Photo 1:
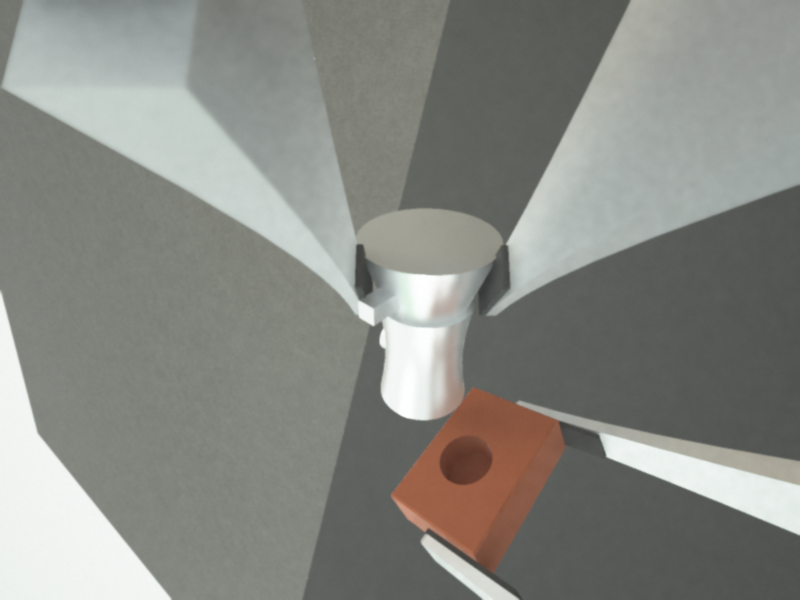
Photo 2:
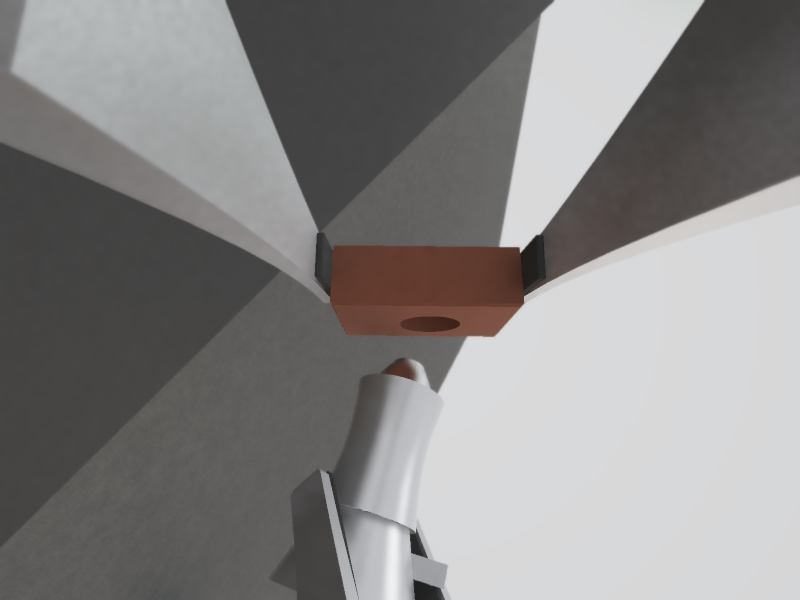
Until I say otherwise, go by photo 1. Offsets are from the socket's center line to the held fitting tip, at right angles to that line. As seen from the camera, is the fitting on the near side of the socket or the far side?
far
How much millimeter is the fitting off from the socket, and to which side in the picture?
6 mm to the left
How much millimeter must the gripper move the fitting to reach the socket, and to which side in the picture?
6 mm to the right
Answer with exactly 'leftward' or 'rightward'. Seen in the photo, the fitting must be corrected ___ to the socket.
rightward
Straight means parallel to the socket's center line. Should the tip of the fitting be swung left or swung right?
It should be swung right.
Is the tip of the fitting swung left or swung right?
It's swung left.
